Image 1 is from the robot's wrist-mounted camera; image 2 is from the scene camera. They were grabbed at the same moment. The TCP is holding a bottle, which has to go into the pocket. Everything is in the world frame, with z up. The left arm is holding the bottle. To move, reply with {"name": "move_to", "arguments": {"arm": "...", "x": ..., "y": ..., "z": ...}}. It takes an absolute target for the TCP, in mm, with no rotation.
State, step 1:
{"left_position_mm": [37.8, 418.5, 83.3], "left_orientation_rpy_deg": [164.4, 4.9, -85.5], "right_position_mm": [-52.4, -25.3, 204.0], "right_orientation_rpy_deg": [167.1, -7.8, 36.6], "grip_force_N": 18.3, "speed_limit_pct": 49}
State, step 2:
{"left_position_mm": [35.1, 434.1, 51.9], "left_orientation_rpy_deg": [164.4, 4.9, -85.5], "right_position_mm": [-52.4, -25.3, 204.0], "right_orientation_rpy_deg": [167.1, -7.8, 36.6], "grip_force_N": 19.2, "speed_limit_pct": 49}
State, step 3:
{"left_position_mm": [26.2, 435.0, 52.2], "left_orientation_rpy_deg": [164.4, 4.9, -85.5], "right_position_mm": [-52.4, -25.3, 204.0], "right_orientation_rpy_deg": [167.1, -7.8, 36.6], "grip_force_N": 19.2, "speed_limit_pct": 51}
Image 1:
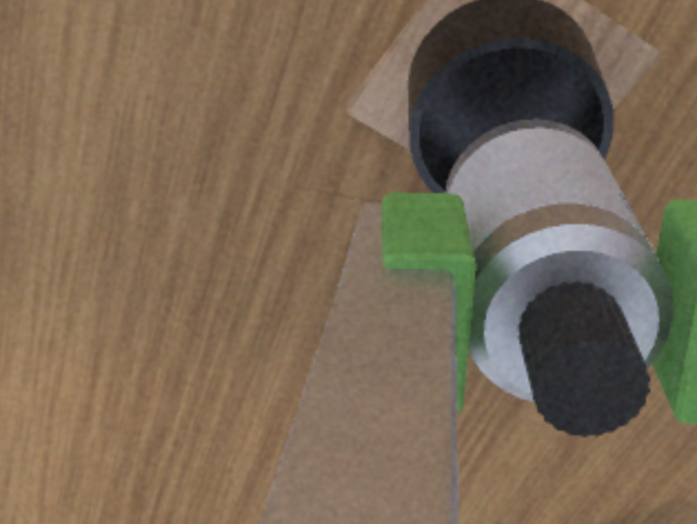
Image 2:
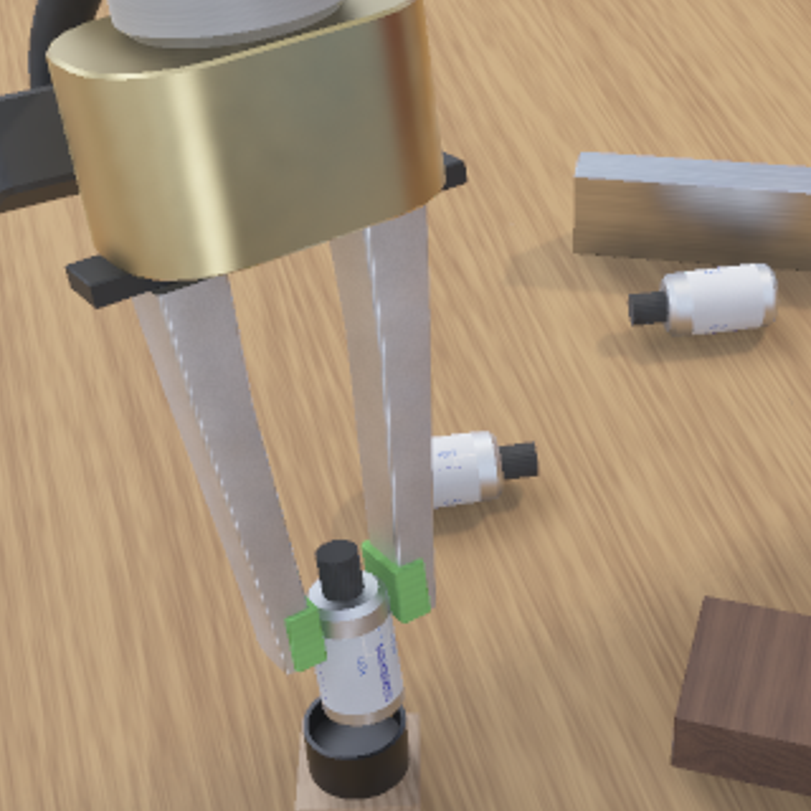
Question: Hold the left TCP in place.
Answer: {"name": "move_to", "arguments": {"arm": "left", "x": 26.2, "y": 435.0, "z": 52.2}}
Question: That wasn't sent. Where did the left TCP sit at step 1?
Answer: [37.8, 418.5, 83.3]
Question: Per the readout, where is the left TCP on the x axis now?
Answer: 26.2
